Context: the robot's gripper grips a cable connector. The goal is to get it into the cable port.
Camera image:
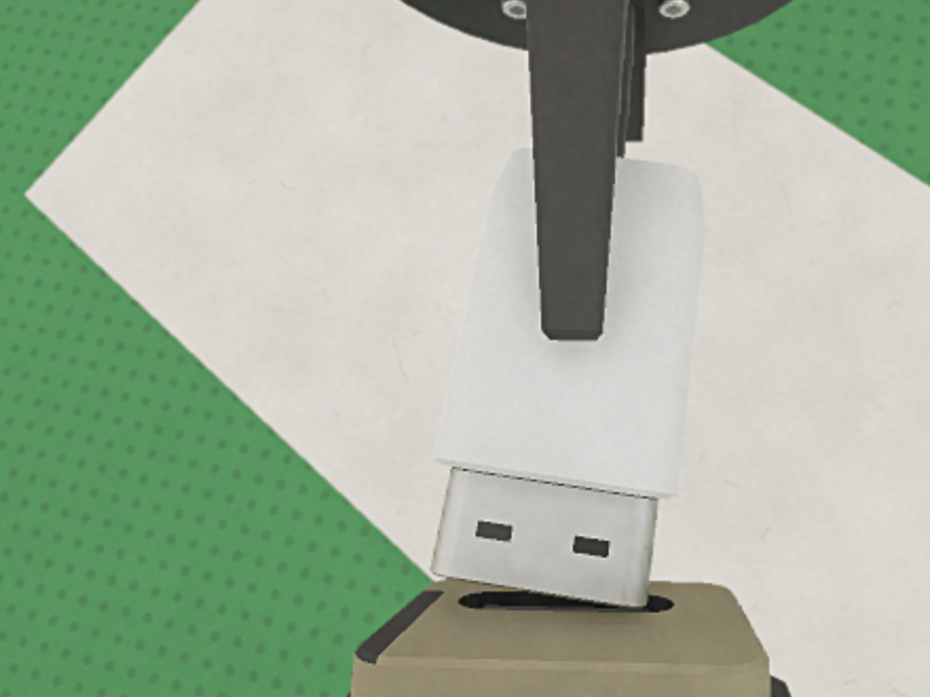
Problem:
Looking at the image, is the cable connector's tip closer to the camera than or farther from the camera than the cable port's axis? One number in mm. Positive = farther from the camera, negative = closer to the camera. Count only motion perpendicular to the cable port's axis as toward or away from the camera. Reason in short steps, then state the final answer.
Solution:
Tip at (537, 588), cable port at (566, 601)
Gap along the axis ≈ 2.4 mm
Pushed straight in, it lands at (536, 613)
Its miss has a component of 11.7 px closer to the camera
Scale that way ≈ 2.64 px/mm
Offset = 11.7 / 2.64 = 4.4 mm
=> -4.4

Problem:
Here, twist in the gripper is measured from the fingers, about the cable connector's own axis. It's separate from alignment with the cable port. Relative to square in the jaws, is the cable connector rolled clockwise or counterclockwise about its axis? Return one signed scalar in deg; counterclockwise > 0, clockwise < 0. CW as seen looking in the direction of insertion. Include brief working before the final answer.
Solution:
Across its tip, its midline runs from (431, 570) to (646, 605)
Square in the fingers, that would run from (431, 570) to (646, 605)
So it's rolled about 0°
=> 0

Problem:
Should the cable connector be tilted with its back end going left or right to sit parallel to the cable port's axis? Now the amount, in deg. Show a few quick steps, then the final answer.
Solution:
Tip at (537, 588)
20 mm back along its center line: (569, 390)
If it were straight, that would be at (545, 388)
The difference has a component of 24.5 px right
At about 9.08 px/mm, that's 24.5 / 9.08 = 2.7 mm
Its back end leans asin(2.7 / 20) = 8° that way, so its tip points left
=> Left, 8 degrees

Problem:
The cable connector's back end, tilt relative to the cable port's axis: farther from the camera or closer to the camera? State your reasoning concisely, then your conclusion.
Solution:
If it were straight, the cable connector would be seen about 77° from end-on
It's seen about 81° from end-on
Its back end leans 81 - 77 = 4° farther from the camera, so its tip points closer to the camera
=> Farther

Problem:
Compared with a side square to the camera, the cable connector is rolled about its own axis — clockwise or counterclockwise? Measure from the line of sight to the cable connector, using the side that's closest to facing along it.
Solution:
Clockwise

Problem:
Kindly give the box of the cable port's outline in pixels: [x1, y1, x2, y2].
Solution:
[457, 591, 673, 612]

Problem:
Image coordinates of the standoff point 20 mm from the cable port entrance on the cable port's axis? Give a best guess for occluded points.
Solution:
(571, 410)
